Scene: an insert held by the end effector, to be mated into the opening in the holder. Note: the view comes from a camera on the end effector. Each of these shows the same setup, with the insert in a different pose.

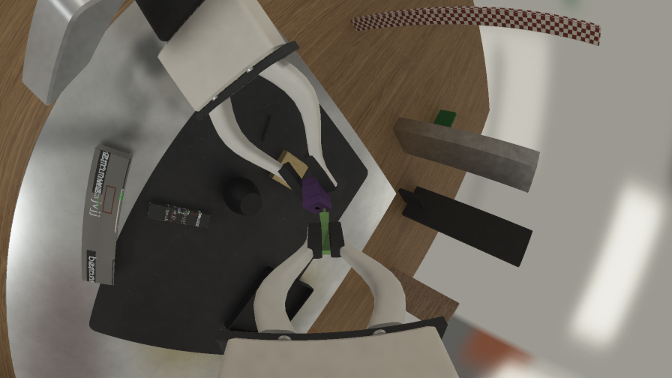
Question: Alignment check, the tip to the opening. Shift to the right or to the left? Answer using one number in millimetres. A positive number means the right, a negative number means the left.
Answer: -4.9
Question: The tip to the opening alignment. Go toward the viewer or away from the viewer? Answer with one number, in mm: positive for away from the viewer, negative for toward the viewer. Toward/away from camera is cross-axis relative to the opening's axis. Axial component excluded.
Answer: 0.6
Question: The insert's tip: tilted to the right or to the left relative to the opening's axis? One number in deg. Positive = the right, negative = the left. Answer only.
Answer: 1
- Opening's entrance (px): (317, 208)
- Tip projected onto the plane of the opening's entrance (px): (323, 207)

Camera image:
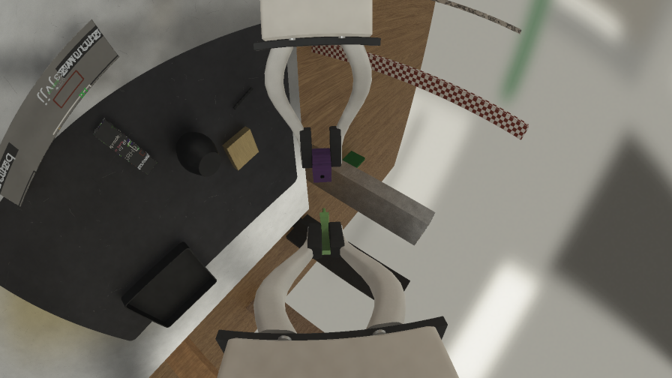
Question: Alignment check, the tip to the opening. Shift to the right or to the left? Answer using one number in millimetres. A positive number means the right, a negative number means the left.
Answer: 0.0
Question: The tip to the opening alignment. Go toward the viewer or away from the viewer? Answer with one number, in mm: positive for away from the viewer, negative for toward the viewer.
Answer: 0.0
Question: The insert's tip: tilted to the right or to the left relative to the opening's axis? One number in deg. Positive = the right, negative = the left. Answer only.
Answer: 0
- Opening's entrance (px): (322, 176)
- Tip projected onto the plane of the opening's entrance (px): (322, 176)

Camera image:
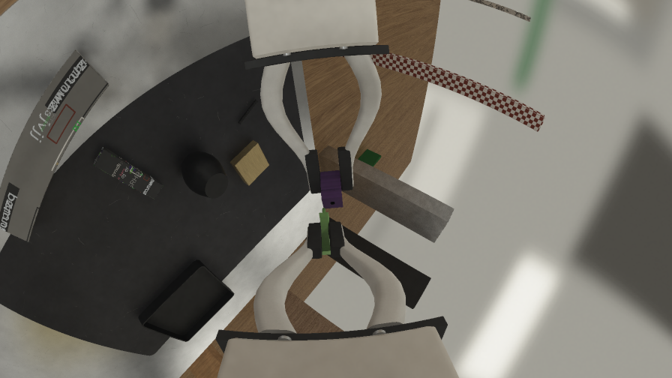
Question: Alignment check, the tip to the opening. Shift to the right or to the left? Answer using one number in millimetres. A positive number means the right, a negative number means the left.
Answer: 6.8
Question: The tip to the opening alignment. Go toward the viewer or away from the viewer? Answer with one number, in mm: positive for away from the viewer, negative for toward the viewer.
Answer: -2.2
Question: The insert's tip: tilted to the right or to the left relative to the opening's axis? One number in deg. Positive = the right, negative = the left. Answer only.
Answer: 0
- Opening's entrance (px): (332, 203)
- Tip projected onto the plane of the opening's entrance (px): (323, 205)

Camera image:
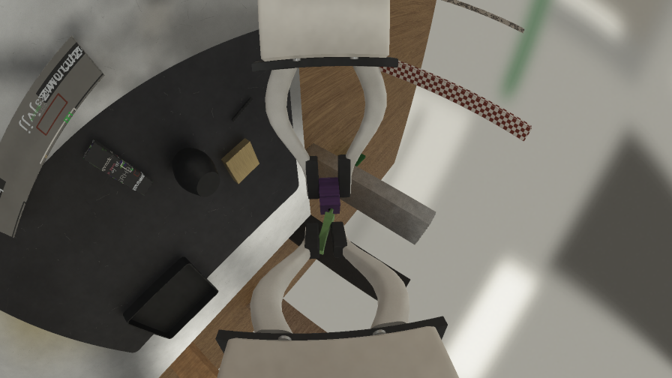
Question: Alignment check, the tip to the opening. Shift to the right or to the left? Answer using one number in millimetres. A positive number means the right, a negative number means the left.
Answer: -1.4
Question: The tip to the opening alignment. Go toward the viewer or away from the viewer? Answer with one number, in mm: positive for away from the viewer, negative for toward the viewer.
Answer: 1.9
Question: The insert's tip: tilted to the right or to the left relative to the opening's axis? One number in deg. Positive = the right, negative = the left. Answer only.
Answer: 20
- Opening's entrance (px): (330, 209)
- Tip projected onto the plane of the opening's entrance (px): (331, 208)

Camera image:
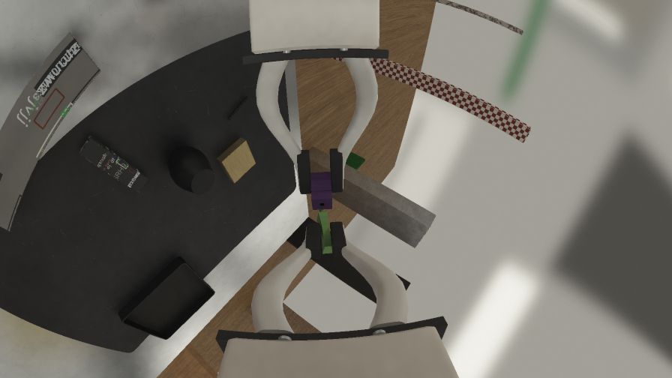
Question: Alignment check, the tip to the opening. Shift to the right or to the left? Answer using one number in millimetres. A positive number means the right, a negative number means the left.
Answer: 1.1
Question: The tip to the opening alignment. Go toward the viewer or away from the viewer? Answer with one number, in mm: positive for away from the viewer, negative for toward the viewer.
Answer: -5.8
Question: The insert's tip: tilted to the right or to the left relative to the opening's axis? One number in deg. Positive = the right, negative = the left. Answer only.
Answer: -7
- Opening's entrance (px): (322, 204)
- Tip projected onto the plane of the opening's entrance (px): (320, 208)

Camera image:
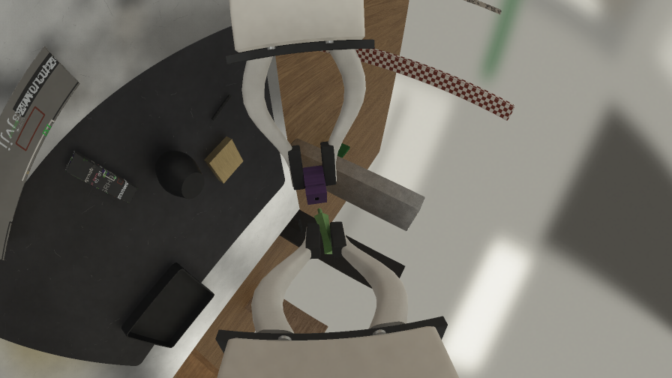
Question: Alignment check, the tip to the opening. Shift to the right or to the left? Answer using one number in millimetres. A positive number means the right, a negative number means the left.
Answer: -0.6
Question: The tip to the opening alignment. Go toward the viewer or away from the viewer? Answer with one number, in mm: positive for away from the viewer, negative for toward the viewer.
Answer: -4.5
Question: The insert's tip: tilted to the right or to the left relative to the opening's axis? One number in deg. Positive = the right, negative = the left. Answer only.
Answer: -7
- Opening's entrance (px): (317, 198)
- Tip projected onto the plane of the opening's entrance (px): (318, 201)

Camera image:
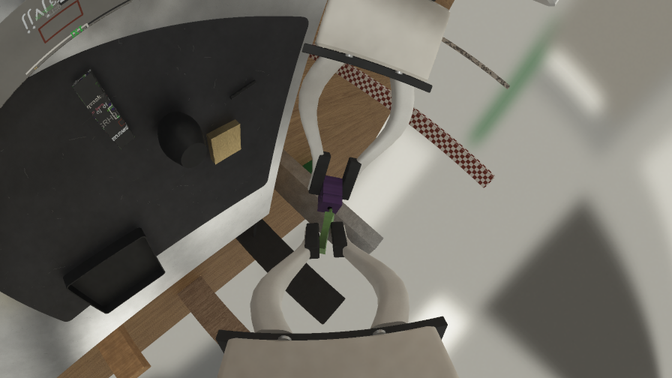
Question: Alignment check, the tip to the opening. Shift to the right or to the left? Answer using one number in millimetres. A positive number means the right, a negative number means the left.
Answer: -1.2
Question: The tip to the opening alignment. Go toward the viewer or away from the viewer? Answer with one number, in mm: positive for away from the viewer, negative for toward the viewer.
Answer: -0.4
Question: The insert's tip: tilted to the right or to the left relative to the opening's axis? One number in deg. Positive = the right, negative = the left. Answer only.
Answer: 11
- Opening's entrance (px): (329, 208)
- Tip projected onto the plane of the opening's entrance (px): (331, 208)

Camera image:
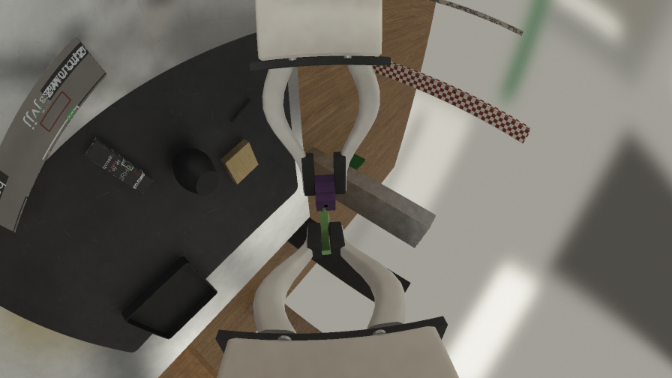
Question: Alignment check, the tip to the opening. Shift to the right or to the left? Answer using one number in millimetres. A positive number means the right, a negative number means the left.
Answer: 1.6
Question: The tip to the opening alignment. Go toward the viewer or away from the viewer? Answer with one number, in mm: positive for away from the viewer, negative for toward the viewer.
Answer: 2.9
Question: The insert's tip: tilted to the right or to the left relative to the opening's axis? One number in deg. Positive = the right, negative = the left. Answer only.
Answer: 0
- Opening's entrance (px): (325, 206)
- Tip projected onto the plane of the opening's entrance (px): (323, 204)
